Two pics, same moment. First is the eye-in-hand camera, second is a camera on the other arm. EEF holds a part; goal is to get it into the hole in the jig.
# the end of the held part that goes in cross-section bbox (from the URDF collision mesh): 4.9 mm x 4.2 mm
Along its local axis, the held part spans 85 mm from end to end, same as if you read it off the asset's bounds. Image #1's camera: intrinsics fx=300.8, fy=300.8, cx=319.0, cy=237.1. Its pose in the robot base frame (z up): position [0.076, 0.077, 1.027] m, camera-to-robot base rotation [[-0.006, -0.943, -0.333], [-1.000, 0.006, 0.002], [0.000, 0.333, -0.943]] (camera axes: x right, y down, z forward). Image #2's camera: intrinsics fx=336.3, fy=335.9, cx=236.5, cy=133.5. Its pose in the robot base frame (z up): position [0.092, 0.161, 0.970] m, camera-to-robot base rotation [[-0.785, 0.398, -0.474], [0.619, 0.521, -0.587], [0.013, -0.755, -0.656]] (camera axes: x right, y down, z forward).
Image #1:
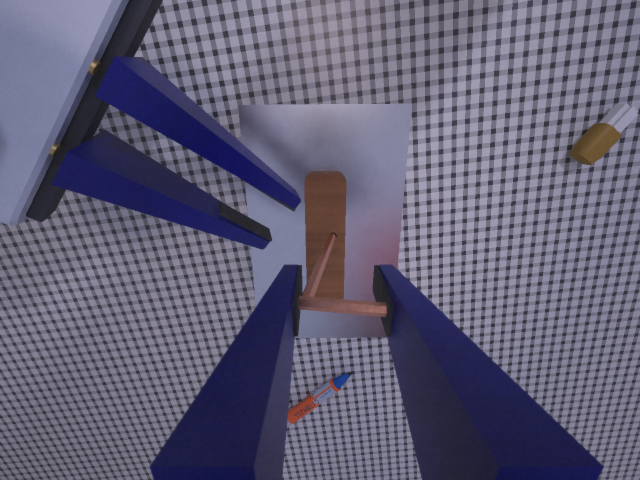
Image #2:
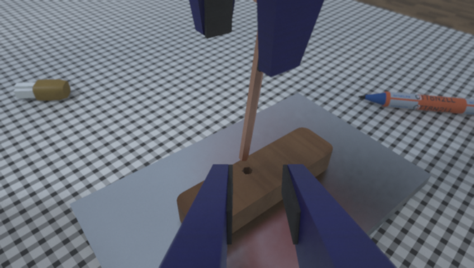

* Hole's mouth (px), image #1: (332, 236)
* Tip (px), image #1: (331, 236)
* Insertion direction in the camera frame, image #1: [0.00, -0.33, 0.94]
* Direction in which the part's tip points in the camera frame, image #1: [0.16, -0.30, 0.94]
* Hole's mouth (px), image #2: (247, 170)
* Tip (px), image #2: (243, 158)
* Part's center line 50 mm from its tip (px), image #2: (255, 81)
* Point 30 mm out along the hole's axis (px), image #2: (249, 127)
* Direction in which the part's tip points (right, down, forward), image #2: [-0.08, 0.65, 0.76]
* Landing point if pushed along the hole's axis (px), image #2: (242, 174)
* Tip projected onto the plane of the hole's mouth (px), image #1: (331, 230)

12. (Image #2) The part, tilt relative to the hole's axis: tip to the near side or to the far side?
Far side

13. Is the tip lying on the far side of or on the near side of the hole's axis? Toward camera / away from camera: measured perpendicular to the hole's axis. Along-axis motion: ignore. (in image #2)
Near side

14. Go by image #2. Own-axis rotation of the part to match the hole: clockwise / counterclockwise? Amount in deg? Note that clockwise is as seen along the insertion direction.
Can't tell exactly from this view: somewhere between 27° clockwise and 7° counterclockwise. A closer look or another angle would help.

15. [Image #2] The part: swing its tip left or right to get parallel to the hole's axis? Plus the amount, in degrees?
Right, 4°

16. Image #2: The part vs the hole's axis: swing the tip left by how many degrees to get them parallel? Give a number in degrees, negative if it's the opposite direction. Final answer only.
-4

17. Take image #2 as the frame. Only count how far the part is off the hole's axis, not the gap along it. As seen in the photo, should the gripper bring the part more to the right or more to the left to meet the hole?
It should bring it more to the right.

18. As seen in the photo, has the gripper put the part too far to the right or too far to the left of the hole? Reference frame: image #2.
It has put it too far to the left.
